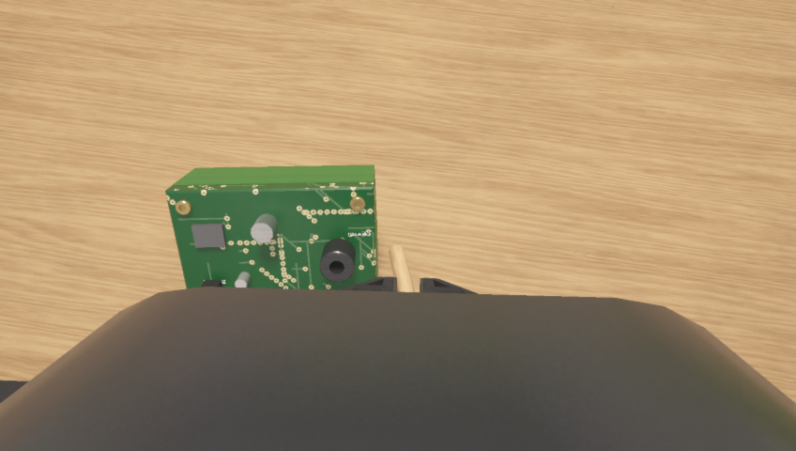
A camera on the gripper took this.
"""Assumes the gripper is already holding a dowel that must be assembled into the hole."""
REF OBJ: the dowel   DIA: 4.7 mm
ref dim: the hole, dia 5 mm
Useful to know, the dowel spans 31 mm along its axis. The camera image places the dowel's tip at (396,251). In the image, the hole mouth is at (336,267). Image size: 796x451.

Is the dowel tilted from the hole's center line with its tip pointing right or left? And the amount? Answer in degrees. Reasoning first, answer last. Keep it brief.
Tip at (396,251)
10 mm back along its center line: (400,270)
If it were straight, that would be at (397,267)
The difference has a component of 3.6 px right
At about 3.48 px/mm, that's 3.6 / 3.48 = 1.0 mm
Its tail end leans asin(1.0 / 10) = 6° that way, so its tip points left
=> Left, 6°
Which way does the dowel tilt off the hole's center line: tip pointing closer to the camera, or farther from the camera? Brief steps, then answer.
Tip at (396,251)
10 mm back along its center line: (400,270)
If it were straight, that would be at (397,267)
The difference has a component of 3.8 px farther from the camera
At about 3.1 px/mm, that's 3.8 / 3.1 = 1.2 mm
Its tail end leans asin(1.2 / 10) = 7° that way, so its tip points closer to the camera
=> Closer
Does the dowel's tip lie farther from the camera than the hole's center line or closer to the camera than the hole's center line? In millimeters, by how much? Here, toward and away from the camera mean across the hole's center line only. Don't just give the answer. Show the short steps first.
Tip at (396,251), hole at (336,267)
Gap along the axis ≈ 8.5 mm
Pushed straight in, it lands at (395,239)
Its miss has a component of 30.6 px closer to the camera
Scale that way ≈ 2.75 px/mm
Offset = 30.6 / 2.75 = 11.1 mm
=> Closer, 11.1 mm
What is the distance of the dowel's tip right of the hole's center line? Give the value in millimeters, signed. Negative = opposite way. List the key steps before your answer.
Tip at (396,251), hole at (336,267)
Gap along the axis ≈ 8.5 mm
Pushed straight in, it lands at (395,239)
Its miss has a component of 57.0 px right
Scale that way ≈ 3.07 px/mm
Offset = 57.0 / 3.07 = 18.6 mm
=> 18.6
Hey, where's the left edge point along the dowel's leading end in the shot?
(388,251)
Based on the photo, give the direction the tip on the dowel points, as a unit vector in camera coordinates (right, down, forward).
[-0.13, -0.50, 0.85]
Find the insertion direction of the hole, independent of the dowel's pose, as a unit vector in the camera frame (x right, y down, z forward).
[-0.04, -0.39, 0.92]
